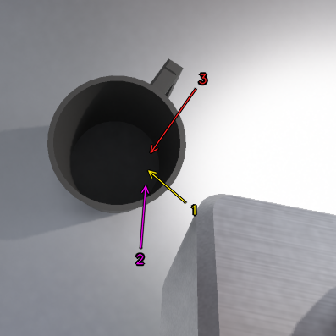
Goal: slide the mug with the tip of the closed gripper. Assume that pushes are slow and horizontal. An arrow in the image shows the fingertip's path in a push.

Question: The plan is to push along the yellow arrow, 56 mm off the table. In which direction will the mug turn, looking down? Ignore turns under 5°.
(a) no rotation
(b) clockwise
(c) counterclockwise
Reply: a
